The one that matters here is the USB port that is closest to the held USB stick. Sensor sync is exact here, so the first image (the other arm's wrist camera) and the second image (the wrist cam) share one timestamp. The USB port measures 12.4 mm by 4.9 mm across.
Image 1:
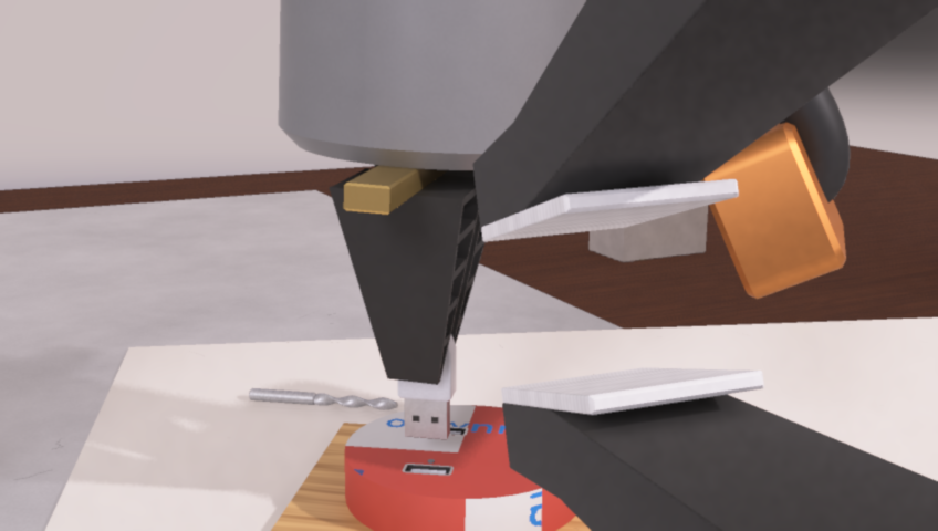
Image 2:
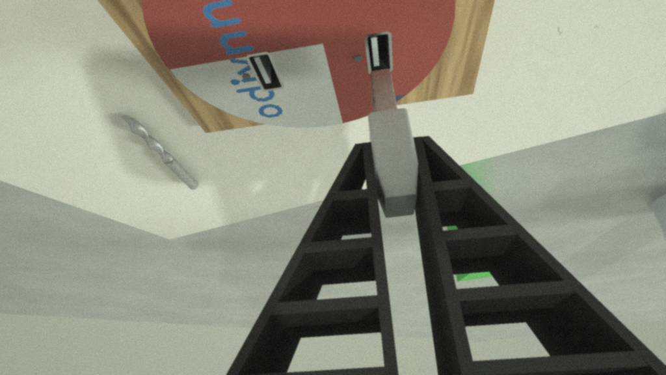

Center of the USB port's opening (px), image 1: [427, 469]
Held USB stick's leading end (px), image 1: [427, 435]
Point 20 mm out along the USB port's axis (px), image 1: [427, 401]
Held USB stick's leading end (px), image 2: [380, 86]
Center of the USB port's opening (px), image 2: [379, 54]
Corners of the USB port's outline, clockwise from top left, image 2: [367, 36], [388, 33], [390, 70], [371, 73]
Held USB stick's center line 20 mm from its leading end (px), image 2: [392, 159]
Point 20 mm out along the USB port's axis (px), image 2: [388, 120]
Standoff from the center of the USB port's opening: 10 mm
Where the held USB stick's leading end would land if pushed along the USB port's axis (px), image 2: [376, 55]
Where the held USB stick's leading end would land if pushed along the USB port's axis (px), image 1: [427, 468]
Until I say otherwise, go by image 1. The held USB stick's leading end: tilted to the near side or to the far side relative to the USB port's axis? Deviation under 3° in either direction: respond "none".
none
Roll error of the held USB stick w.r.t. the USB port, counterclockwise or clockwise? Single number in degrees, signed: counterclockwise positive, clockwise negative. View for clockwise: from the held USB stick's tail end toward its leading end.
-3
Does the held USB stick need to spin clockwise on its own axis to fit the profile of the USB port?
No
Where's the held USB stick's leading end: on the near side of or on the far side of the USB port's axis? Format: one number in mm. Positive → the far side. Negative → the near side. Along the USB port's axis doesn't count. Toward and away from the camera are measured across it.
1
